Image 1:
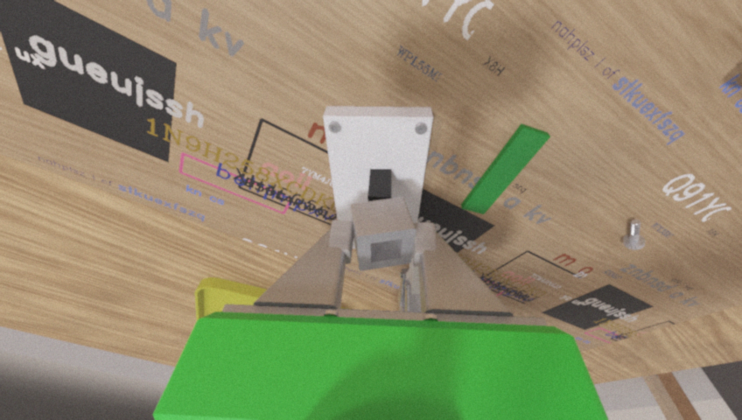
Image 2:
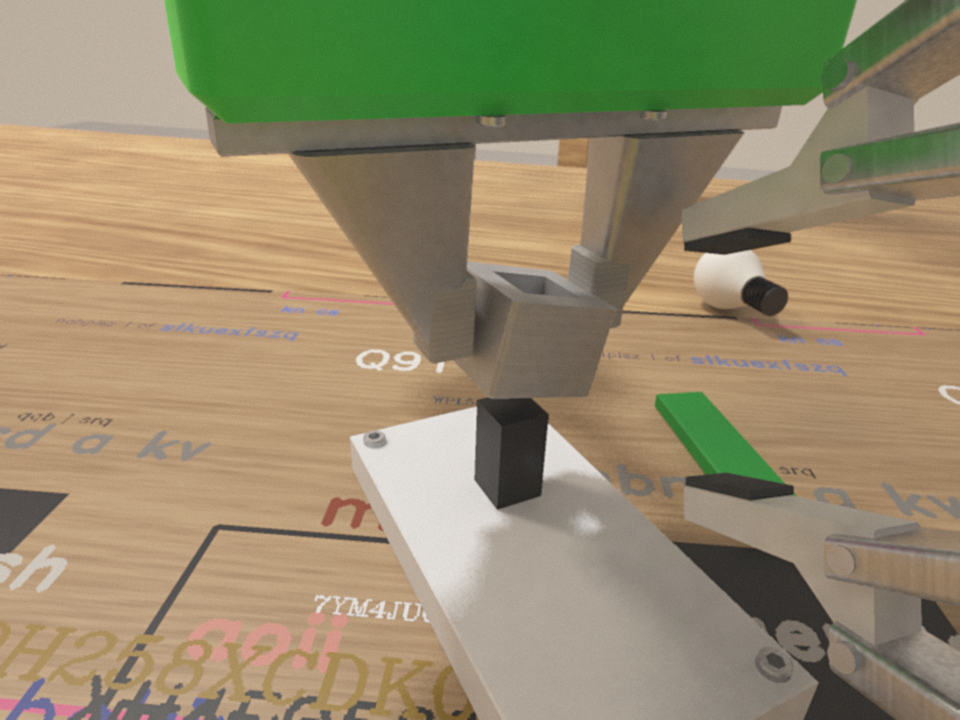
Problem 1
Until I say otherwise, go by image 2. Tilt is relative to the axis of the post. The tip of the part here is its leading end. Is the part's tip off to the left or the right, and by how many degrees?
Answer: The left, 11°

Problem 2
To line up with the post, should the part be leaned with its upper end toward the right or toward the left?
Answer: Its upper end should be leaned toward the left.

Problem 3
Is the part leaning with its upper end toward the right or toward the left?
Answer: Its upper end is leaning toward the right.

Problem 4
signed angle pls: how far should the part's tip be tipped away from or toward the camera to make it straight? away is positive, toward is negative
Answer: +7°

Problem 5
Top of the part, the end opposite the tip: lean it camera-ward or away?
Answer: Camera-ward

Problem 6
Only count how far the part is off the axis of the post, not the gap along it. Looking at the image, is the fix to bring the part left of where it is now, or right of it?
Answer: The fix is to bring it right.

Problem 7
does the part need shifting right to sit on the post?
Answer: yes

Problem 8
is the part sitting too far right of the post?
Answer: no
